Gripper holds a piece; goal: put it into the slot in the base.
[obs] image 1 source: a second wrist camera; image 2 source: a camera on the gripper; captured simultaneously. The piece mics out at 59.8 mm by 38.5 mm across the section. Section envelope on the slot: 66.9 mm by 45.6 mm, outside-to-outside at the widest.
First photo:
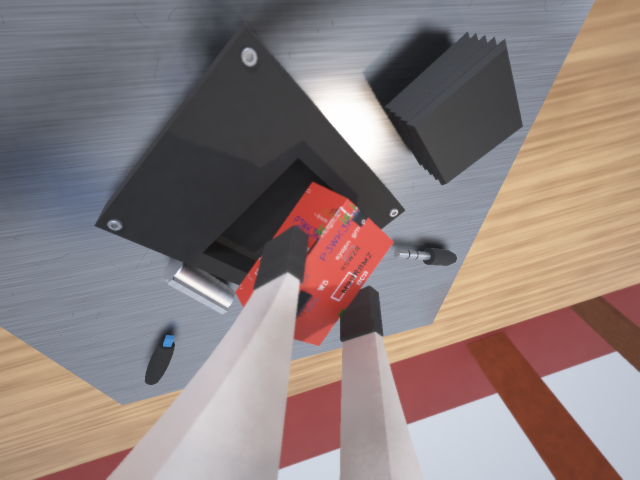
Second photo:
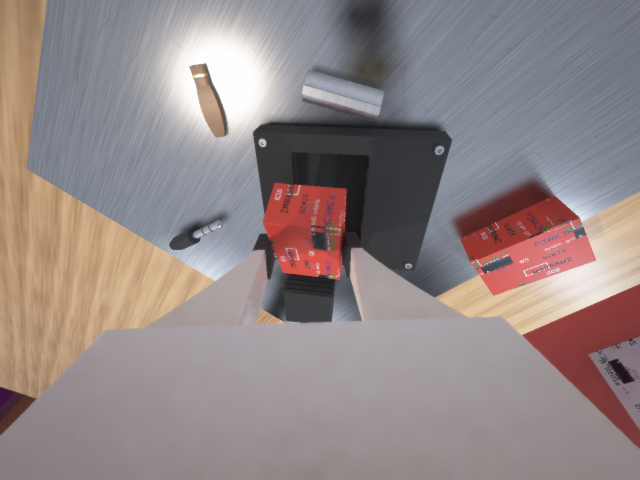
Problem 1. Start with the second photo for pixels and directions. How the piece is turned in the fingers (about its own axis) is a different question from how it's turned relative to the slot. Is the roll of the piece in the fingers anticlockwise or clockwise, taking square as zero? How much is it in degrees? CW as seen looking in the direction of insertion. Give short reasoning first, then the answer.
Across its leading end, its midline runs from (284, 215) to (345, 221)
Square in the fingers, that would run from (283, 213) to (344, 222)
So it's rolled about 5° anticlockwise
Answer: 5 degrees anticlockwise

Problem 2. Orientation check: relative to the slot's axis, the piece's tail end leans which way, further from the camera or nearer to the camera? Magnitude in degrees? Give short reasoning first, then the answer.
If it were straight, the piece would be seen about 34° from end-on
It's seen about 56° from end-on
Its tail end leans 56 - 34 = 22° further from the camera, so its leading end points nearer to the camera
Answer: 22 degrees further

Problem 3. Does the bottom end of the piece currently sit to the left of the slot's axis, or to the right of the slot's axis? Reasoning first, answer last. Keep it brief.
Leading end at (314, 218), slot at (328, 204)
Gap along the axis ≈ 13.6 mm
Pushed straight in, it lands at (317, 207)
Its miss has a component of 11.1 px to the left
Scale that way ≈ 1.53 px/mm
Offset = 11.1 / 1.53 = 7.3 mm
Answer: Left

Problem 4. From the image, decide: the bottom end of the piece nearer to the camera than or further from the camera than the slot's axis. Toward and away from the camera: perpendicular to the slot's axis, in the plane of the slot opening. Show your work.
The second photo: leading end at (314, 218), slot at (328, 204)
The first photo: leading end at (302, 253), slot at (282, 232)
Let g be the gap along the axis, d the offset away from the second photo's camera, and s the offset to the right in the second photo
s ≈ -7.3 mm
In the second photo it looks 10.1 mm out along the axis: 0.51 g + 0.86 d + 0.03 s = 10.1
In the first photo it looks 12.5 mm out along the axis: 0.66 g - 0.32 d - 0.68 s = 12.5
Solving: g = 13.4 mm, d = 4.1 mm
Answer: Further
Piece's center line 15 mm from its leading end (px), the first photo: (318, 268)
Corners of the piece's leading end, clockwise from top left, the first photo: (312, 181), (358, 222), (293, 312), (234, 291)
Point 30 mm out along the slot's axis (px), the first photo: (293, 276)
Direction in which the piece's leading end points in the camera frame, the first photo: [-0.53, -0.40, 0.75]
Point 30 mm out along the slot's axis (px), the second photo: (323, 231)
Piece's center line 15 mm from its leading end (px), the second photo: (309, 238)
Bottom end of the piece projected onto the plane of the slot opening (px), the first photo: (296, 235)

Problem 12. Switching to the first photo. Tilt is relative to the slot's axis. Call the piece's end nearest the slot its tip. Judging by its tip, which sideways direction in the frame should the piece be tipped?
Right

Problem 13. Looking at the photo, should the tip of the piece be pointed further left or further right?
It should be pointed further right.
